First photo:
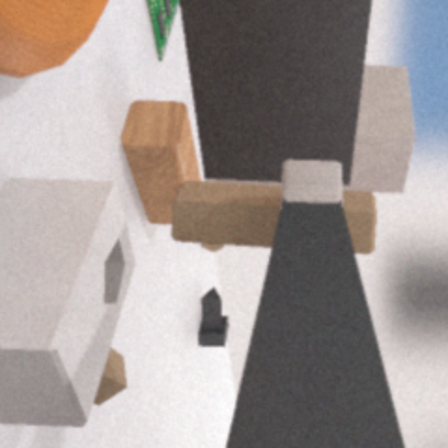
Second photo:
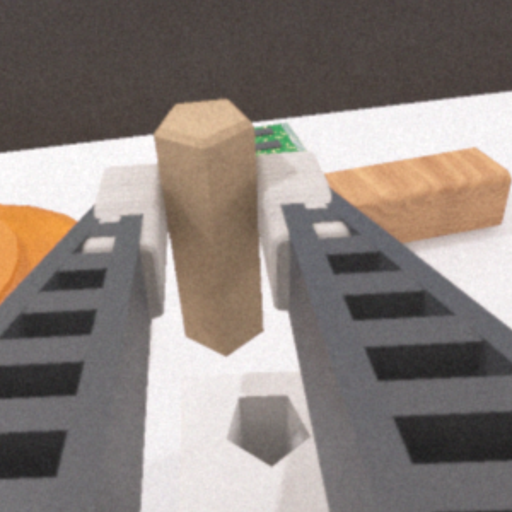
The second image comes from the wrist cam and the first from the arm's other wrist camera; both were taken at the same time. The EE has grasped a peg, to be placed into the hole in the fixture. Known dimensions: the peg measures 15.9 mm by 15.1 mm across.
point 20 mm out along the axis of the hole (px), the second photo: x=264, y=354
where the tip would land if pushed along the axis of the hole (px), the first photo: x=124, y=211
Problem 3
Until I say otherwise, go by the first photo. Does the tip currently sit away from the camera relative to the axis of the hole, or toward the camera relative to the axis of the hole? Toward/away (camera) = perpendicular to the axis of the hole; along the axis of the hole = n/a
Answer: away
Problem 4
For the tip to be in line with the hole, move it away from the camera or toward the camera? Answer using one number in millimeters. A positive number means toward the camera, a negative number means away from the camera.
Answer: 3
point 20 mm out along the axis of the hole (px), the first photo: x=198, y=277
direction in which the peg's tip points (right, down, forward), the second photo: [0.12, 0.84, 0.53]
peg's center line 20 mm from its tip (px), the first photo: x=258, y=218
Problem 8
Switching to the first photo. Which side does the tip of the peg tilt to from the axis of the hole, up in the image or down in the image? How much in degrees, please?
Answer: up, 1 deg
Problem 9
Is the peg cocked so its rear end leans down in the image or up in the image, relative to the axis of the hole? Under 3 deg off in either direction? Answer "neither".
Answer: neither
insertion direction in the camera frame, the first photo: [-1.00, -0.05, -0.01]
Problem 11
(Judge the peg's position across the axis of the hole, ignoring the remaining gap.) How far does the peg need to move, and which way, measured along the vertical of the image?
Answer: 15 mm toward the bottom
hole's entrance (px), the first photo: x=114, y=273
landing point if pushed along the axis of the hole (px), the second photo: x=227, y=371
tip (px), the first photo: x=177, y=213
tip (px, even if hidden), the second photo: x=223, y=327
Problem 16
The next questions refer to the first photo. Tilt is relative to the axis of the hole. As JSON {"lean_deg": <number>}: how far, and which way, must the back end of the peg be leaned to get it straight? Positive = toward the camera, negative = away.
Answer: {"lean_deg": -2}
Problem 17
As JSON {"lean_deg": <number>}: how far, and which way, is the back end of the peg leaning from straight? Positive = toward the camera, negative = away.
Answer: {"lean_deg": 2}
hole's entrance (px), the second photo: x=266, y=425
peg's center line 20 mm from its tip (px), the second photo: x=216, y=253
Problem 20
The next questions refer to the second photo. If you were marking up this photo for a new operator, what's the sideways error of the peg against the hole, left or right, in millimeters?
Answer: Left, 7 mm
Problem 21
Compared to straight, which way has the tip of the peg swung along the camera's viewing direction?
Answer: Away from the camera
